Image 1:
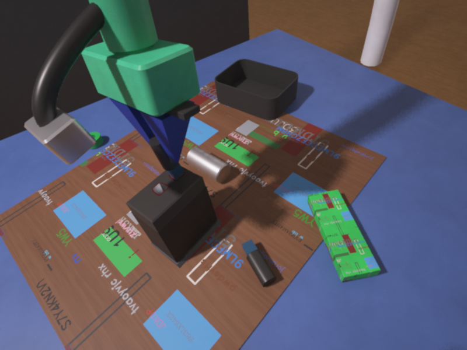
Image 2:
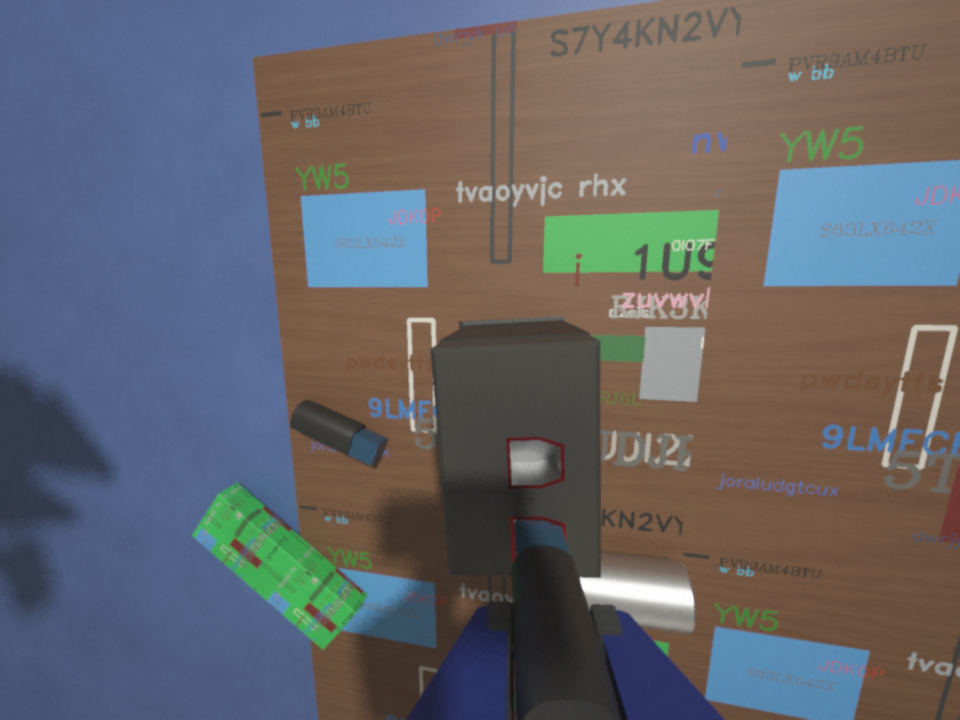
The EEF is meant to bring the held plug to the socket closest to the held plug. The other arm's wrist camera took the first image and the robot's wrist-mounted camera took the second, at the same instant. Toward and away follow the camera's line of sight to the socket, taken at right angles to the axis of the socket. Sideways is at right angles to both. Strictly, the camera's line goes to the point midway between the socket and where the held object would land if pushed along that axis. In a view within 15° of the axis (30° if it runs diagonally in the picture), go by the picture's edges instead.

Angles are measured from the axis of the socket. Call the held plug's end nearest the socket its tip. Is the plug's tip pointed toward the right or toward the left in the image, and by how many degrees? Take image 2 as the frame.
Toward the left, 2.0°

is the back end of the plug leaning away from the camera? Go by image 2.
no

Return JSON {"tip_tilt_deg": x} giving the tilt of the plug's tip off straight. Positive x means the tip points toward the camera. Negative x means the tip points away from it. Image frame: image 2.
{"tip_tilt_deg": -3.8}

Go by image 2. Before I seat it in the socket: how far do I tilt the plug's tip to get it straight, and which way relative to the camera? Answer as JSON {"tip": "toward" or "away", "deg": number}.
{"tip": "toward", "deg": 3.8}
